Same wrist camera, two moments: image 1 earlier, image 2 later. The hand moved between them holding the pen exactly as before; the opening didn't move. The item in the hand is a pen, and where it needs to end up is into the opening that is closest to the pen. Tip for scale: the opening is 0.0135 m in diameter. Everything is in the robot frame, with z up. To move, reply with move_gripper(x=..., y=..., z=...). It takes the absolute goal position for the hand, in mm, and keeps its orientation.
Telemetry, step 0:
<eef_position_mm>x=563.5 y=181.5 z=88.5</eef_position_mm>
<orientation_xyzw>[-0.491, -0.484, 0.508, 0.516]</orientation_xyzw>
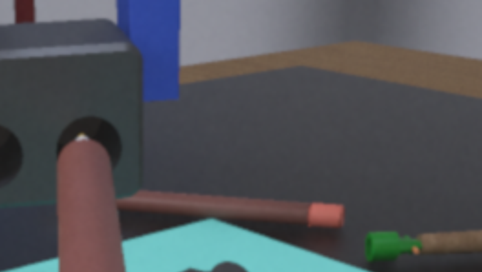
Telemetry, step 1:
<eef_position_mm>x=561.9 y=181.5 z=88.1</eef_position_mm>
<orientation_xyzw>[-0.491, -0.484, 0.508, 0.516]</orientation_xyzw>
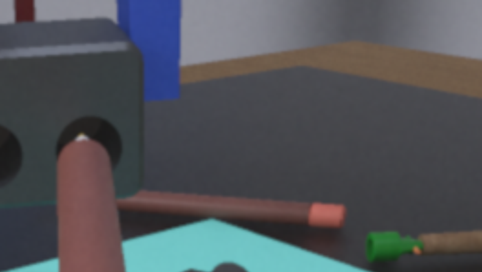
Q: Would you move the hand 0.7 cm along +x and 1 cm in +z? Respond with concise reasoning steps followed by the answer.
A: Now at x=561.9 y=181.5 z=88.1
Move by x=7.0 y=0.0 z=10.0
x: 561.9 + 7.0 = 568.9
y: 181.5 + 0.0 = 181.5
z: 88.1 + 10.0 = 98.1
=> move_gripper(x=568.9, y=181.5, z=98.1)
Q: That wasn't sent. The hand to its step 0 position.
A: move_gripper(x=563.5, y=181.5, z=88.5)
